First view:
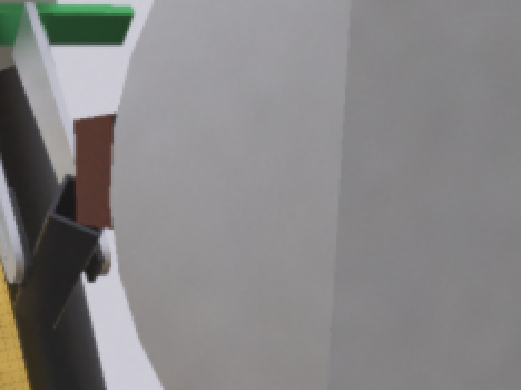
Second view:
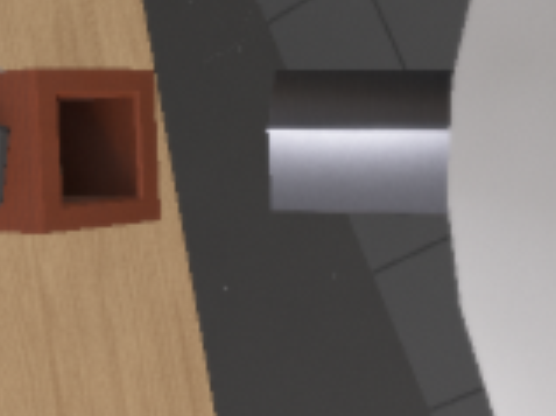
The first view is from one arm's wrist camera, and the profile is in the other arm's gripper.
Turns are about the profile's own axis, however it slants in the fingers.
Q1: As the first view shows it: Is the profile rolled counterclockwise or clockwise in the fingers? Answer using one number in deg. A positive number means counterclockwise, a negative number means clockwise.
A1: -33
